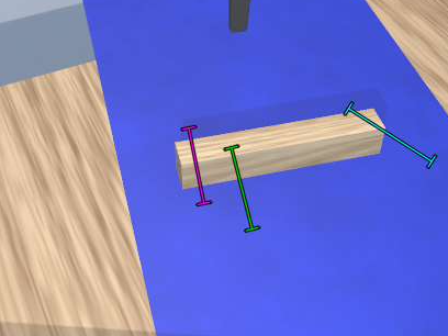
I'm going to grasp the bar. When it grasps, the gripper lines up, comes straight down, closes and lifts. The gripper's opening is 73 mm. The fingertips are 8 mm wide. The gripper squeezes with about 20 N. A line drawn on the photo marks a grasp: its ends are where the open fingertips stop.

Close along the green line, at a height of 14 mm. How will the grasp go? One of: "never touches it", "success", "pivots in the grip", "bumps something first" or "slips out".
bumps something first
